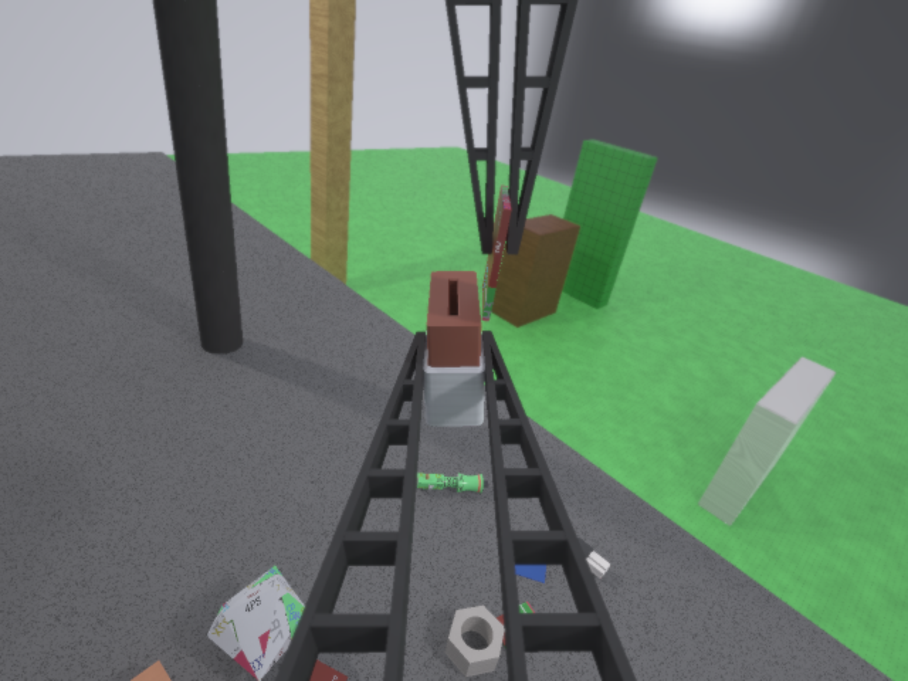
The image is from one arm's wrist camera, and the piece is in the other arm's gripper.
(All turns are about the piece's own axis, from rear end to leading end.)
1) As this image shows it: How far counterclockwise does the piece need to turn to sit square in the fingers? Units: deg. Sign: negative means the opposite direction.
3
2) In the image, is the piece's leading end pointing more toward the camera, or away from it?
away
